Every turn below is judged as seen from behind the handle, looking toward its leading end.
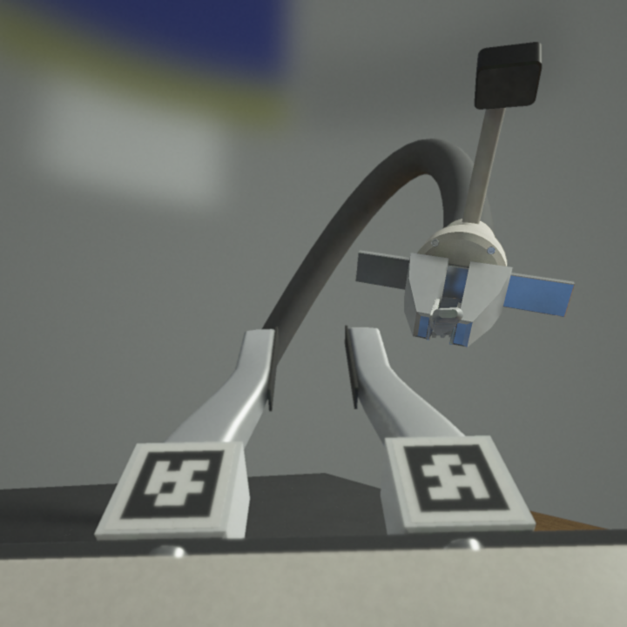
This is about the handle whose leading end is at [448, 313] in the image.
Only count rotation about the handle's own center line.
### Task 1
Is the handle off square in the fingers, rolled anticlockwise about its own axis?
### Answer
No

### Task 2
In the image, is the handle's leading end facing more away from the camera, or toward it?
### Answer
Toward

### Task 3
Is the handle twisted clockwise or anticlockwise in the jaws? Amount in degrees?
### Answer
Clockwise, 14°
